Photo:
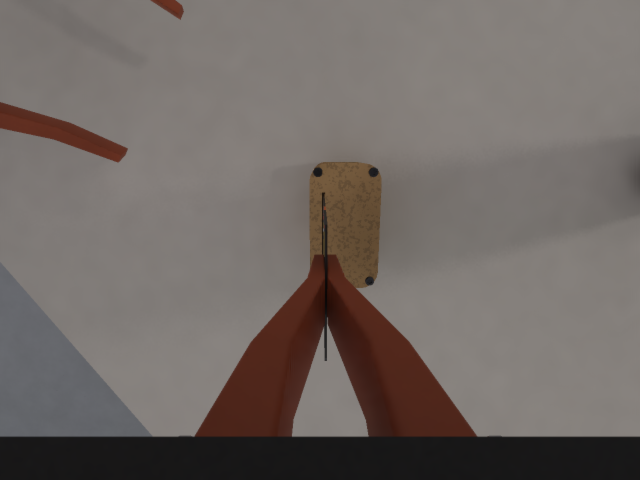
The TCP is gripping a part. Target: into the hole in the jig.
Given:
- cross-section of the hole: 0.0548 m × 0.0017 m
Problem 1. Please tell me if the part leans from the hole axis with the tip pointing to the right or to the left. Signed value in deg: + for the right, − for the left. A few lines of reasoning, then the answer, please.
Tip at [323, 240]
50 mm back along its center line: [324, 265]
If it were straight, that would be at [324, 265]
The difference has a component of 0.0 px to the right
At about 2.12 px/mm, that's 0.0 / 2.12 = 0.0 mm
Its tail end leans asin(0.0 / 50) = 0° that way
=> 0

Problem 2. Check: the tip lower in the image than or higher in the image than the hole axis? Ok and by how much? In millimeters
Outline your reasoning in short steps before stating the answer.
Tip at [323, 240], hole at [323, 234]
Gap along the axis ≈ 16.1 mm
Pushed straight in, it lands at [323, 234]
Its miss has a component of 0.0 px toward the bottom of the picture
Scale that way ≈ 1.48 px/mm
Offset = 0.0 / 1.48 = 0.0 mm
=> 0.0 mm

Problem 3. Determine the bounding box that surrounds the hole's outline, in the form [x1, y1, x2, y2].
[322, 193, 324, 272]

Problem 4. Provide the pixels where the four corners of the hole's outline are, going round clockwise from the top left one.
[322, 193], [324, 193], [324, 272], [322, 272]

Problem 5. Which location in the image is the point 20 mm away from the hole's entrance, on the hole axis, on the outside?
[323, 241]

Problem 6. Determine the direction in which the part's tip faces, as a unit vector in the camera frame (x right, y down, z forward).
[0.00, -0.24, 0.97]

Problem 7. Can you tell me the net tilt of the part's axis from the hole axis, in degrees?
0°
